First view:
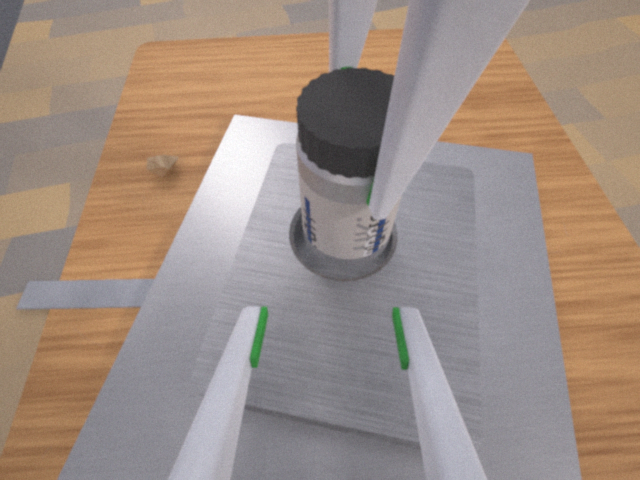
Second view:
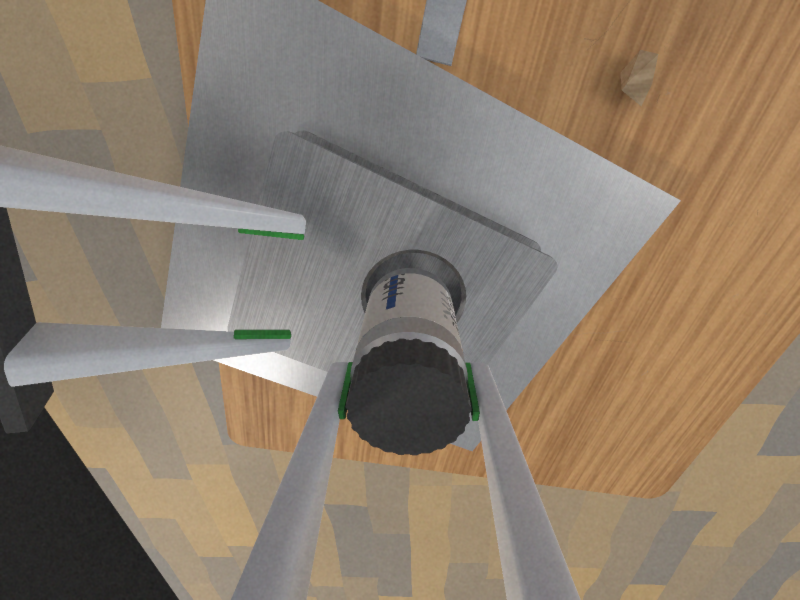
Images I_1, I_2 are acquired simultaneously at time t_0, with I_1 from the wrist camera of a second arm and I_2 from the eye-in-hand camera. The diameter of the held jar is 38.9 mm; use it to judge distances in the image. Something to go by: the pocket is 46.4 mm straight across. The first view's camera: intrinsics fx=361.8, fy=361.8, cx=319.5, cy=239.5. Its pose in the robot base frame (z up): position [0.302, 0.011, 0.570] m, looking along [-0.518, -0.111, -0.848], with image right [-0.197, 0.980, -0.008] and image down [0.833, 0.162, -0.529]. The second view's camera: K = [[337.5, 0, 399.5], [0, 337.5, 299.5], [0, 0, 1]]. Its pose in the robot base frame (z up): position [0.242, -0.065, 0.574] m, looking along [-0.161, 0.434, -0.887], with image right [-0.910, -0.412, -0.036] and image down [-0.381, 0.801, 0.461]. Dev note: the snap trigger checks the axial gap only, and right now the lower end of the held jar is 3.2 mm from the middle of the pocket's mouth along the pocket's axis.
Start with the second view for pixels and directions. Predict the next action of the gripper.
It's lined up and straight, so guide it straight in.
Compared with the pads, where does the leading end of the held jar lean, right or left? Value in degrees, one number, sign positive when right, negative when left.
0
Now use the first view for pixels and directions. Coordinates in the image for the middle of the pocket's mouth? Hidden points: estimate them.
[343, 232]
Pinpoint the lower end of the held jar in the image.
[346, 230]
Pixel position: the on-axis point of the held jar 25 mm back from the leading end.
[349, 195]
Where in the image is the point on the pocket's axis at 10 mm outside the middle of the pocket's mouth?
[344, 219]
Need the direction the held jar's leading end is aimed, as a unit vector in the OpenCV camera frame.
[0.01, 0.53, 0.85]
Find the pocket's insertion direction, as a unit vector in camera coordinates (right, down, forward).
[0.01, 0.53, 0.85]
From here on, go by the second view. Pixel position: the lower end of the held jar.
[410, 304]
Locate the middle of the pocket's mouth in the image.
[413, 299]
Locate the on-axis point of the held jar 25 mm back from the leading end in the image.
[409, 333]
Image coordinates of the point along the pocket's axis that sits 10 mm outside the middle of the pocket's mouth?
[413, 309]
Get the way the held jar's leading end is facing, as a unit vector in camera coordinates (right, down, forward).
[0.04, -0.46, 0.89]
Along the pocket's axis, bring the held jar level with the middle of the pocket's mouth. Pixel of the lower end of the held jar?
[410, 301]
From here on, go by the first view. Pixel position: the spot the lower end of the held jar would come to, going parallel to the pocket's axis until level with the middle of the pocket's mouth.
[345, 234]
